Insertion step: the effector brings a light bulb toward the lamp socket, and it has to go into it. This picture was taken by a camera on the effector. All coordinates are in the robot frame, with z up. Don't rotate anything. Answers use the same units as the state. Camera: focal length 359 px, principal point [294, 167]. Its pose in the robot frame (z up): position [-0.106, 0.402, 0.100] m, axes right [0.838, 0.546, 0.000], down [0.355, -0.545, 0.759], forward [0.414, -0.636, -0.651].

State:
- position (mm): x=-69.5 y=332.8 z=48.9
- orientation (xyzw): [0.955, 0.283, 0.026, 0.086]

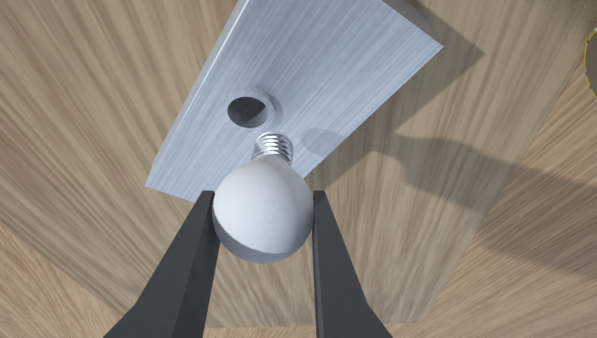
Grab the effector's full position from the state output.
x=-69.5 y=332.8 z=48.9

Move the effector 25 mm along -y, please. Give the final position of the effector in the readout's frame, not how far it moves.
x=-69.5 y=307.8 z=48.9

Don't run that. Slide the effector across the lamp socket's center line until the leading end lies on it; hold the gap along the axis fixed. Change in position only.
x=-9.9 y=0.5 z=0.0
